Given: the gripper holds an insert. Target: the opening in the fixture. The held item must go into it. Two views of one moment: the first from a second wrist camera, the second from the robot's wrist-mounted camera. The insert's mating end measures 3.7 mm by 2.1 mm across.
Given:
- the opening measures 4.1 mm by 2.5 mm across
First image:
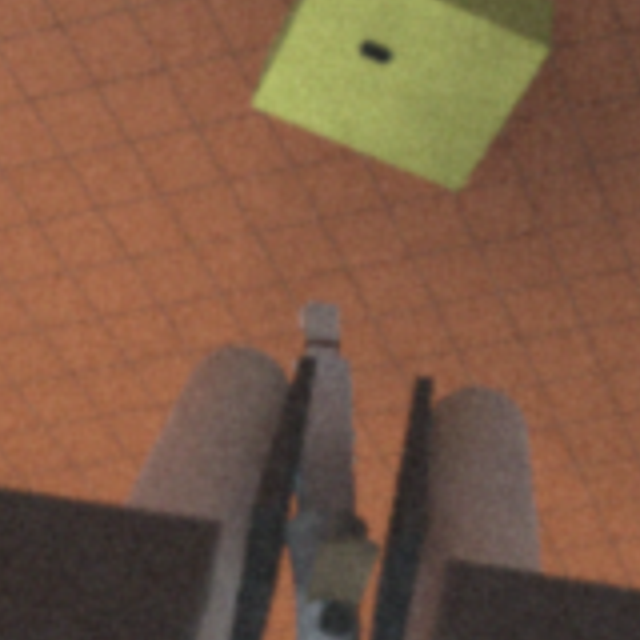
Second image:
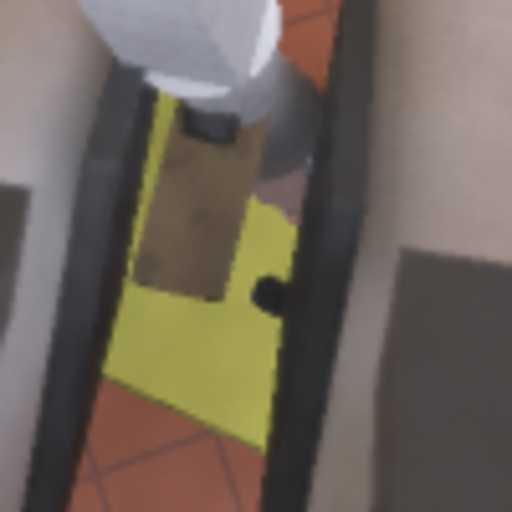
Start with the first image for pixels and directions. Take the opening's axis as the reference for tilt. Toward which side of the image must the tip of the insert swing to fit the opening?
Right
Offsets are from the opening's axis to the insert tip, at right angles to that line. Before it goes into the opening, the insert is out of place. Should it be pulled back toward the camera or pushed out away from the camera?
Pulled back
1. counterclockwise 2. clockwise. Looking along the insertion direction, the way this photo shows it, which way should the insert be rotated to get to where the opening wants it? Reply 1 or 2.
2
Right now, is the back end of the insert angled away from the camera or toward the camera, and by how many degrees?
Away from the camera, 3 degrees
